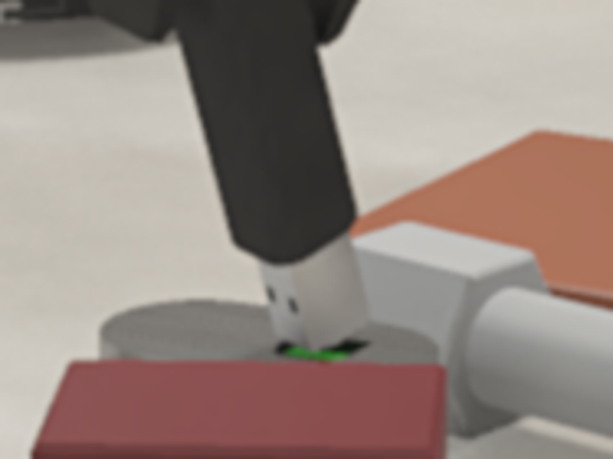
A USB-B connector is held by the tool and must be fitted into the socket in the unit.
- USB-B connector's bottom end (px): (320, 327)
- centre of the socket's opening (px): (317, 347)
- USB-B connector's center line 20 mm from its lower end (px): (279, 165)
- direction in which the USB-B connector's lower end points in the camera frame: [0.19, 0.85, 0.49]
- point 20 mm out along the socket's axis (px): (316, 158)
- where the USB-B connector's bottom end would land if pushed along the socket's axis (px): (320, 347)
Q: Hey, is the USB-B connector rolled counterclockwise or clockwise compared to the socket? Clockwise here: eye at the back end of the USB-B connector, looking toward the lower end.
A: clockwise
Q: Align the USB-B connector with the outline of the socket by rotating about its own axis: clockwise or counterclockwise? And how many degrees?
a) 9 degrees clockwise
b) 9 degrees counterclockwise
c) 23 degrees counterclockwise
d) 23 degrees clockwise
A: c
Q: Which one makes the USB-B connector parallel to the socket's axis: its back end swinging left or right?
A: right
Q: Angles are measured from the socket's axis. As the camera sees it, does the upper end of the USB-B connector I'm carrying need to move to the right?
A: Yes
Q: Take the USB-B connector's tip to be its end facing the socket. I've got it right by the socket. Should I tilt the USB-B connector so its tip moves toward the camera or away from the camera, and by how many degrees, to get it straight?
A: Tip toward the camera, 17°
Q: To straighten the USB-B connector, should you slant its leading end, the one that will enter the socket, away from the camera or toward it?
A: toward
